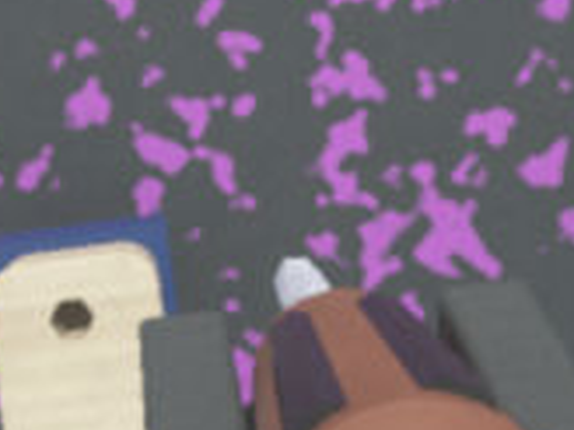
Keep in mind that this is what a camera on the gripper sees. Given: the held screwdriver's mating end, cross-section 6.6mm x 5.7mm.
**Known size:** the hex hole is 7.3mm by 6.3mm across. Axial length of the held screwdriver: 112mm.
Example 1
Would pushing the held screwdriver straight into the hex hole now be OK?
No. Swing the held screwdriver's tail end 4 degrees right, pivoting on its leading end. Move the held screwdriver 34 mm left and 7 mm toward the bottom of the picture. Then guide it straight in.
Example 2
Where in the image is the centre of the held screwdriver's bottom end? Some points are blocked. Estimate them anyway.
[296, 277]
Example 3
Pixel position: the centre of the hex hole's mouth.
[72, 319]
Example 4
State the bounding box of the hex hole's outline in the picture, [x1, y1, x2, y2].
[50, 298, 94, 340]
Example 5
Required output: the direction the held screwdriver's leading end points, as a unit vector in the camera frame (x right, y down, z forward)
[0.06, 0.02, 1.00]
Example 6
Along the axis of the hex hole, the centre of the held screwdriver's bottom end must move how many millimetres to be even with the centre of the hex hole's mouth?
Can't tell exactly from nearly end-on: about 2 to 21 mm. A side view would settle it.
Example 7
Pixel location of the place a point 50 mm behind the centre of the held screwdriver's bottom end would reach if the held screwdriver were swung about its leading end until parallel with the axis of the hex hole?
[358, 338]
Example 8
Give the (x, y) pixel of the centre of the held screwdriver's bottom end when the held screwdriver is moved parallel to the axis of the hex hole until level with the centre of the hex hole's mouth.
[289, 271]
